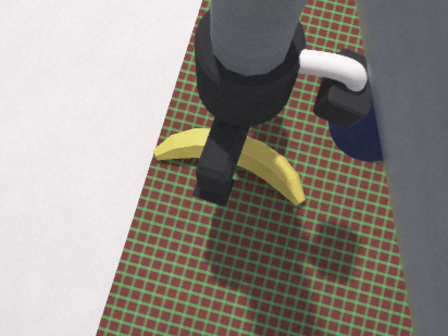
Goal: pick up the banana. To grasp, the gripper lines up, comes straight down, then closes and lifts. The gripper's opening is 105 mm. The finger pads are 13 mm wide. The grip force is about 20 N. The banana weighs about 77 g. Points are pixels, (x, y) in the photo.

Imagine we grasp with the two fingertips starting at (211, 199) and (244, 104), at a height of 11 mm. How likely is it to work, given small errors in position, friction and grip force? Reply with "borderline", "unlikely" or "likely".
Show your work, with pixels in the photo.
Way in: clear.
The fingers overlap it by 17 mm from their tips.
Width at the pads: 33 mm
Once gripped, the pads press on it about 5° from head-on.
Weight: about 77 g
Center of mass: (234, 155), 10 mm horizontally from the middle of where it's gripped
The pads can hold that.
Answer: likely
